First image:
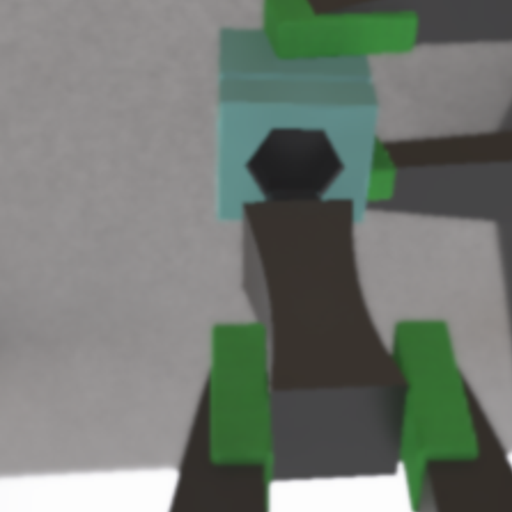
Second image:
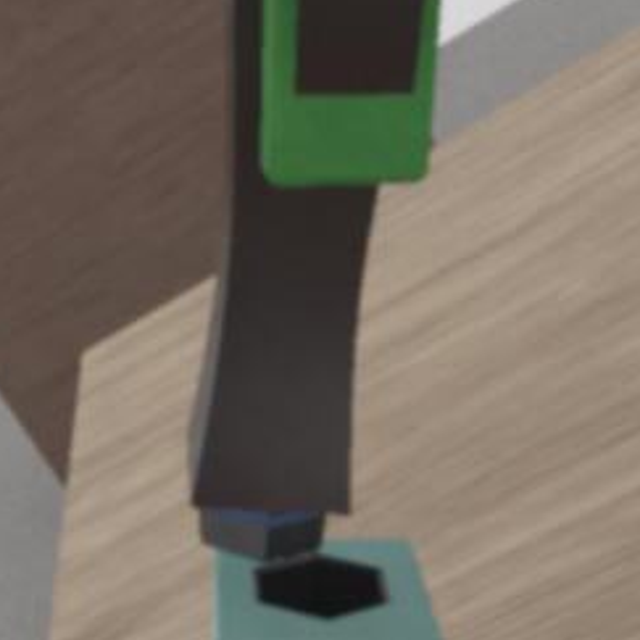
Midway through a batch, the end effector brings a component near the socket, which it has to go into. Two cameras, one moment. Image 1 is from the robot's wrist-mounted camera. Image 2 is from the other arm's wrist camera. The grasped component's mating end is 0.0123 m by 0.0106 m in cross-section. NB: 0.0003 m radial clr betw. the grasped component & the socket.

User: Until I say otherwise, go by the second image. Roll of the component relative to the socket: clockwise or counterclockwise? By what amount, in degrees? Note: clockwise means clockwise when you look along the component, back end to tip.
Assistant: counterclockwise, 1.6°

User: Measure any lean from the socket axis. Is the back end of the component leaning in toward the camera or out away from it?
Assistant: toward

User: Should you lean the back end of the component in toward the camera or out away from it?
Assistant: away

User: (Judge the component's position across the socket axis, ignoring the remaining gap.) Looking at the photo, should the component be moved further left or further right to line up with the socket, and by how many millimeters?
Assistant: Further right, 5.7 mm
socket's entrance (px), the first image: (295, 166)
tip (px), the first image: (291, 221)
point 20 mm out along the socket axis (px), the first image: (304, 254)
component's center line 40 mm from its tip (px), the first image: (331, 412)
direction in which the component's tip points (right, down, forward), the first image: [-0.09, -0.60, 0.79]
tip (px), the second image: (258, 532)
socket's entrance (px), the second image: (320, 585)
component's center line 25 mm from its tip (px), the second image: (290, 242)
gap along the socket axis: 5.0 mm
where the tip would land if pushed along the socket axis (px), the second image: (256, 583)
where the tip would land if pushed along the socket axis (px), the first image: (289, 201)

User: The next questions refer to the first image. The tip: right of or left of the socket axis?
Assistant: left

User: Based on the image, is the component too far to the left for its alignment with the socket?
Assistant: Yes
